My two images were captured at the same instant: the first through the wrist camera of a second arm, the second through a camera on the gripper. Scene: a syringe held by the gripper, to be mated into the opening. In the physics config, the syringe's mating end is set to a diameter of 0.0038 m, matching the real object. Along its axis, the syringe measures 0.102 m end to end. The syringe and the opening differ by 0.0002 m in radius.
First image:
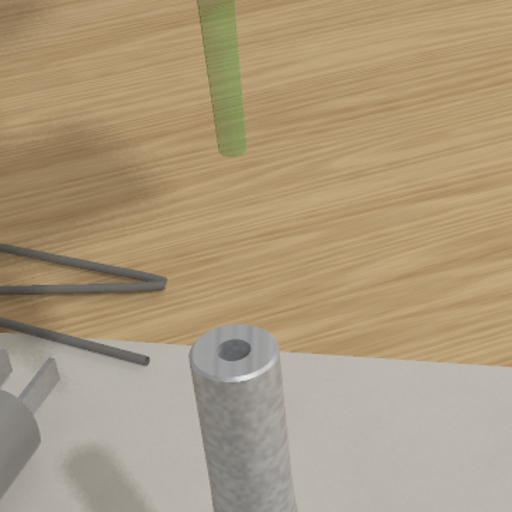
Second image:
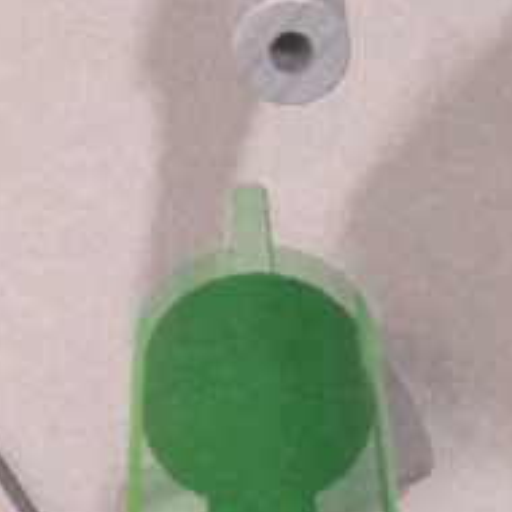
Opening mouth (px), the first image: x=233, y=350
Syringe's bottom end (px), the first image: x=232, y=150
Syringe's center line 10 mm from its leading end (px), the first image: x=222, y=63
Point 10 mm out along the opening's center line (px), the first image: x=224, y=281
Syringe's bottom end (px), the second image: x=249, y=197
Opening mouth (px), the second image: x=291, y=52
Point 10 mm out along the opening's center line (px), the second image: x=295, y=101
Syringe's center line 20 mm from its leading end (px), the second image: x=254, y=325
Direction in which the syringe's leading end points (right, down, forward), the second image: [-0.04, -0.62, 0.78]
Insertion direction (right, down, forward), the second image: [-0.04, -0.62, 0.78]
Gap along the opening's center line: 24.4 mm
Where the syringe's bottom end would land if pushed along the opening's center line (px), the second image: x=244, y=69
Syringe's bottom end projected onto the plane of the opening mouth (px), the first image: x=253, y=328
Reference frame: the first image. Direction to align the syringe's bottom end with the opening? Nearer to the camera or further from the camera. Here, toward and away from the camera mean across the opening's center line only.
Nearer
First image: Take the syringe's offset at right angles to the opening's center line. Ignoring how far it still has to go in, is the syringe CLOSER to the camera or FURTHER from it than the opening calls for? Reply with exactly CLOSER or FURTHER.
FURTHER
